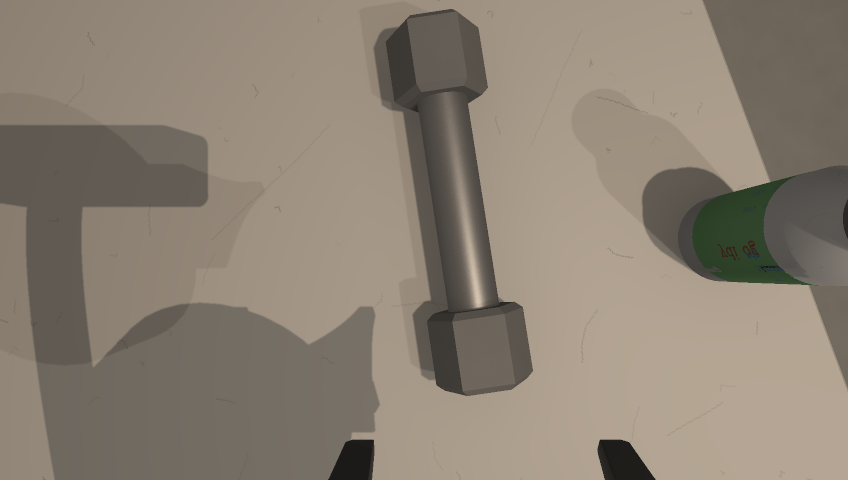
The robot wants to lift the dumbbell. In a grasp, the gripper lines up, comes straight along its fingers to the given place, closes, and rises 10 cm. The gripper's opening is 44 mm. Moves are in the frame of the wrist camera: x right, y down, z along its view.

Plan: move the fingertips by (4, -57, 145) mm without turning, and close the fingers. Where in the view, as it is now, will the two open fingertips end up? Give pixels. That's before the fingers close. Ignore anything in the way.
(410, 204) and (503, 203)

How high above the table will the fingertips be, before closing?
21 mm

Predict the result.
It's held firmly, and lifts cleanly.
